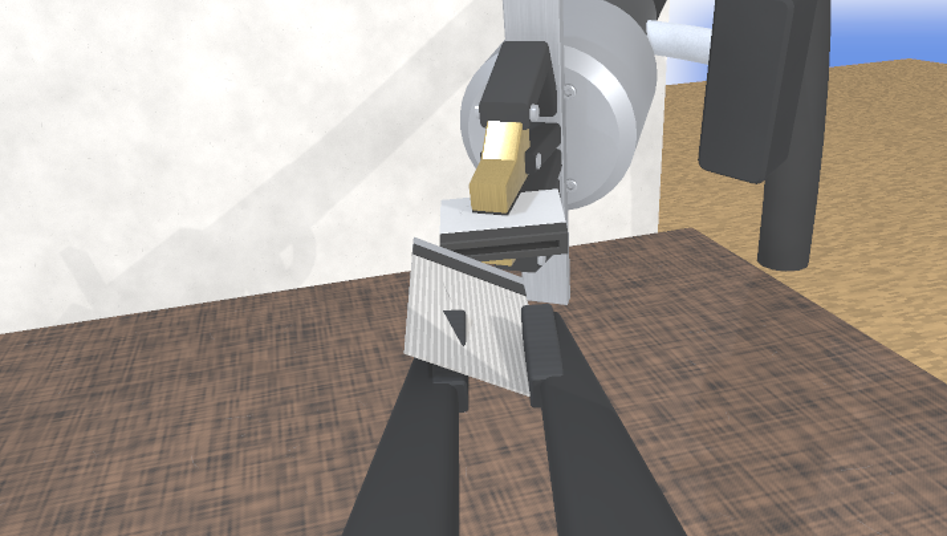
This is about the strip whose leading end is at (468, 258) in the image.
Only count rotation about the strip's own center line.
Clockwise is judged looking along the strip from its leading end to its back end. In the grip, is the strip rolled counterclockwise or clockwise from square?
counterclockwise
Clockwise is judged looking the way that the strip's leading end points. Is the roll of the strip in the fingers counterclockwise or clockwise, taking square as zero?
clockwise
